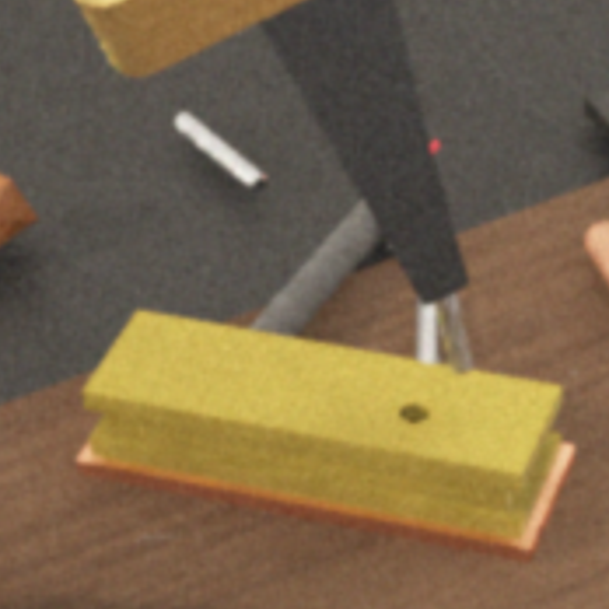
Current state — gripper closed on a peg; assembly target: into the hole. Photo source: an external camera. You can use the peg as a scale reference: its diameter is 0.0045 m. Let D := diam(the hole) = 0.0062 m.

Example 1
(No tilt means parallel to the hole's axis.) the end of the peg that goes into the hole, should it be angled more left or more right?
left
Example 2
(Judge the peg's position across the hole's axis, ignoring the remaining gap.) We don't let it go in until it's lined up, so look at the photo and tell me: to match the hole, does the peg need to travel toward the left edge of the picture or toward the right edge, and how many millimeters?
Toward the left edge, 9.5 mm
